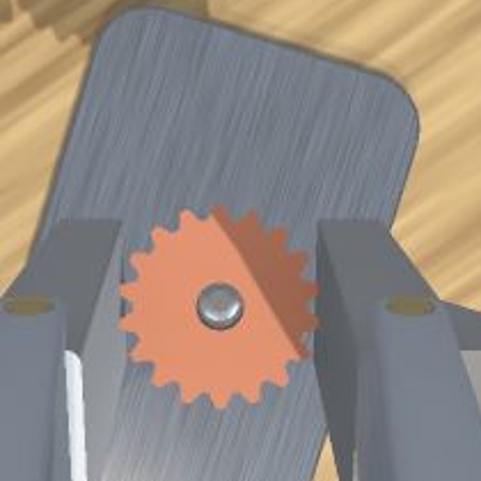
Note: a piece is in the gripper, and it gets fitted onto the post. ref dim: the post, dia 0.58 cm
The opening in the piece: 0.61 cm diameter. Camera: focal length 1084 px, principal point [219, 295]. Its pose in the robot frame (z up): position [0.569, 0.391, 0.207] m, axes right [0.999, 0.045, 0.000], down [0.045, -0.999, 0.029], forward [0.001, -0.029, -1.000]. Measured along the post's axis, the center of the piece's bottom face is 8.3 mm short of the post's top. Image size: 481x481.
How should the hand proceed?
It's lined up and straight, so slide it straight on.
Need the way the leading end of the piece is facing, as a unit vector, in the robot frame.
[0.00, 0.00, -1.00]
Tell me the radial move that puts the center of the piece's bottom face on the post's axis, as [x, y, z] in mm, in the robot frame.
[-0.1, 0.1, 0.0]
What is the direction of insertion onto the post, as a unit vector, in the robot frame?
[0.00, 0.00, -1.00]
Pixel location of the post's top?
[219, 301]
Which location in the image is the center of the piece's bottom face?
[220, 304]
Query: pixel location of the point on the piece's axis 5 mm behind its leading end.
[220, 305]
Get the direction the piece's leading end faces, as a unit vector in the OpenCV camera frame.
[0.00, -0.03, 1.00]
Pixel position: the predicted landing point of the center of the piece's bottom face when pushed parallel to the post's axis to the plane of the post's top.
[220, 301]
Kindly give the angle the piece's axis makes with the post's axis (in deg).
0
